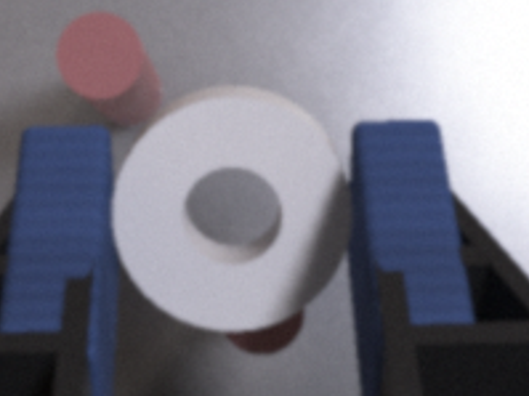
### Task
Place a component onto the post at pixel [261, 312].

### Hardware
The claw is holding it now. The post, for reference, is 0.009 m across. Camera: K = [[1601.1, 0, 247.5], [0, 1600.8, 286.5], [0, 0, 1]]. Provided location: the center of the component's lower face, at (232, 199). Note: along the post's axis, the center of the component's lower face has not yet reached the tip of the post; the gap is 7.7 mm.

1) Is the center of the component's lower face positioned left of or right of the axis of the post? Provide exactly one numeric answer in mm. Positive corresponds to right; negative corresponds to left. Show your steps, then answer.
Leading end at (232, 199), post at (261, 312)
Gap along the axis ≈ 7.7 mm
Pushed straight on, it lands at (232, 199)
Its miss has a component of 29.6 px left
Scale that way ≈ 9.6 px/mm
Offset = 29.6 / 9.6 = 3.1 mm
Answer: -3.1
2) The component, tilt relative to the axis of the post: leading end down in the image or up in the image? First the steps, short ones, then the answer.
Leading end at (232, 199)
10 mm back along its center line: (232, 222)
If it were straight, that would be at (233, 198)
The difference has a component of 23.7 px down in the image
At about 10.75 px/mm, that's 23.7 / 10.75 = 2.2 mm
Its tail end leans asin(2.2 / 10) = 13° that way, so its leading end points up in the image
Answer: up
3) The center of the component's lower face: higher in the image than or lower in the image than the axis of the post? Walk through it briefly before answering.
Leading end at (232, 199), post at (261, 312)
Gap along the axis ≈ 7.7 mm
Pushed straight on, it lands at (232, 199)
Its miss has a component of 112.7 px up in the image
Scale that way ≈ 9.59 px/mm
Offset = 112.7 / 9.59 = 11.8 mm
Answer: higher
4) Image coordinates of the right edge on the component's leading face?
(346, 199)
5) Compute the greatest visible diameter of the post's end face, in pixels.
86 px
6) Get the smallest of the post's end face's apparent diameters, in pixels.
85 px
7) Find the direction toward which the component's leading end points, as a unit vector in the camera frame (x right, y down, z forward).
[-0.01, -0.27, 0.96]
